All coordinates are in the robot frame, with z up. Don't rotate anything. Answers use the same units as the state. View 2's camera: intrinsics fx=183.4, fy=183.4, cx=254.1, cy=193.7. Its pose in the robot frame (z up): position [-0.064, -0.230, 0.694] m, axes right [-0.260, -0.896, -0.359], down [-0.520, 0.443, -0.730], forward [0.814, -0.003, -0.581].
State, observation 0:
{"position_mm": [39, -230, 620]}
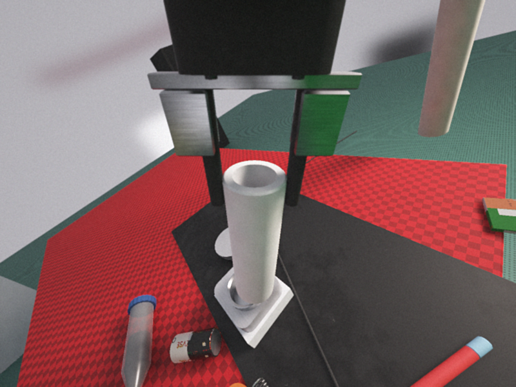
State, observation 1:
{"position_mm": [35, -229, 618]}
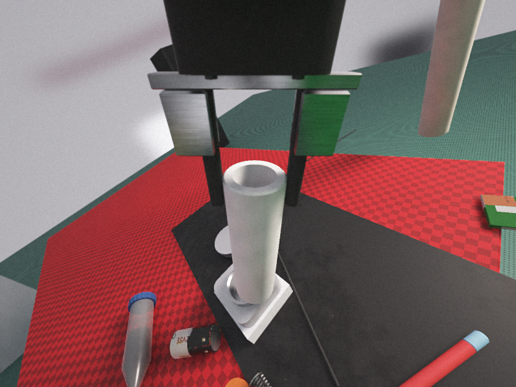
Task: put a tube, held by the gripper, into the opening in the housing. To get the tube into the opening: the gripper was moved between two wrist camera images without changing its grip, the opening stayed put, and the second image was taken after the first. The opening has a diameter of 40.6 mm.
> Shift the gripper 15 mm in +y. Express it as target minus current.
[0, 15, 0]
